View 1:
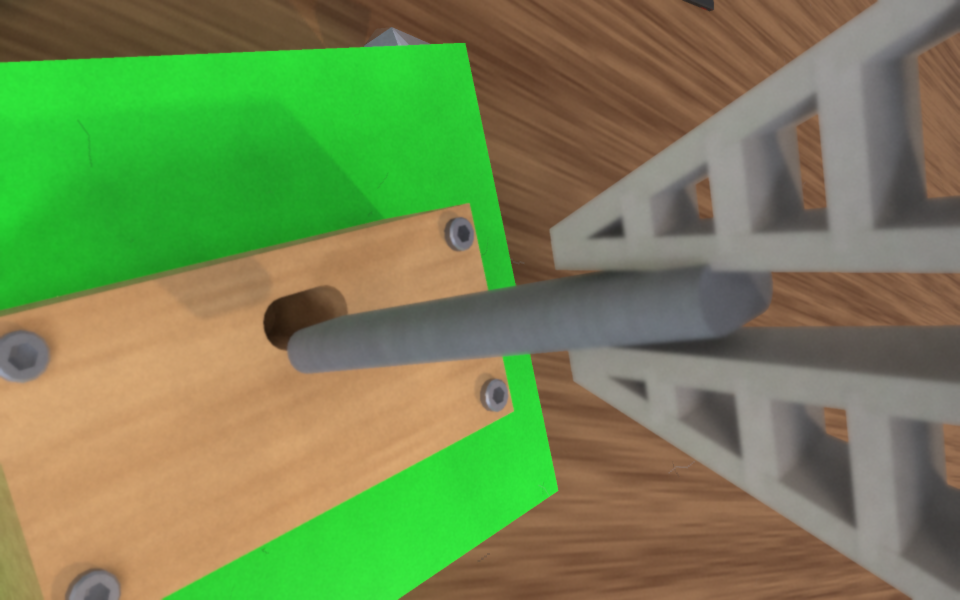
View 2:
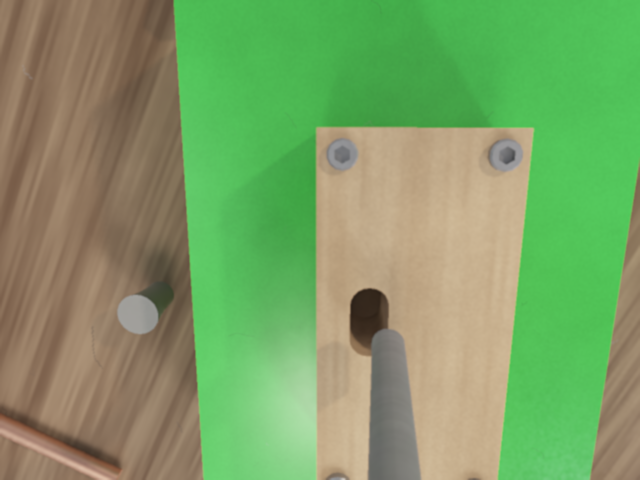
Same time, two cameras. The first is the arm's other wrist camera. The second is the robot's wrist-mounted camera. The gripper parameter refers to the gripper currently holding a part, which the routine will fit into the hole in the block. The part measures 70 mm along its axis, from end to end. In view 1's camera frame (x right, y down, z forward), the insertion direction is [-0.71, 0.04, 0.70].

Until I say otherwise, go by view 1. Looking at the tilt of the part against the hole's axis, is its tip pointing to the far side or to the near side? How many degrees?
far side, 1°
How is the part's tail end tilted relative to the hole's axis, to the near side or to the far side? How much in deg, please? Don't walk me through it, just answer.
near side, 1°
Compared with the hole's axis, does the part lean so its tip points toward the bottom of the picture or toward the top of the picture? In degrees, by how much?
down, 4°
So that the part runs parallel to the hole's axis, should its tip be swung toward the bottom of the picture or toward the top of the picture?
up
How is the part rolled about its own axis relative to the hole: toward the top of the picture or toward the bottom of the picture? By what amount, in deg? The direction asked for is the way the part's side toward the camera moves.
0°
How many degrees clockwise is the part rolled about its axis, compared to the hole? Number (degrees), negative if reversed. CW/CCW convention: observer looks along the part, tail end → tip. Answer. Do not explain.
0
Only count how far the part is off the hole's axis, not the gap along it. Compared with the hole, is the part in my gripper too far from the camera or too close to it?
It's too close to the camera.
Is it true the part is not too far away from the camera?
Yes
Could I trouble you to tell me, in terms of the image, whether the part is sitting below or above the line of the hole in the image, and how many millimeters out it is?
Below, 4.4 mm
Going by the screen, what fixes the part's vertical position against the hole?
Bring it higher
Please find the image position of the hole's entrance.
(307, 317)
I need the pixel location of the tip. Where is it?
(328, 343)
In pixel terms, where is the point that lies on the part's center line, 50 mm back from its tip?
(576, 310)
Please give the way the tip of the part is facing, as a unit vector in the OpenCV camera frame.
[-0.70, 0.11, 0.71]
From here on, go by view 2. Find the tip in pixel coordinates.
(387, 361)
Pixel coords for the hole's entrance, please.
(369, 322)
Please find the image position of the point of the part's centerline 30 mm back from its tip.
(391, 457)
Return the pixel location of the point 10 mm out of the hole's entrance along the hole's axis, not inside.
(371, 341)
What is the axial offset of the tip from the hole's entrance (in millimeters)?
10.4 mm
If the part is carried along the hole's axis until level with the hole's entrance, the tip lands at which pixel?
(383, 340)
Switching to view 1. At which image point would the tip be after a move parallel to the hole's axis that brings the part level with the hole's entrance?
(291, 344)
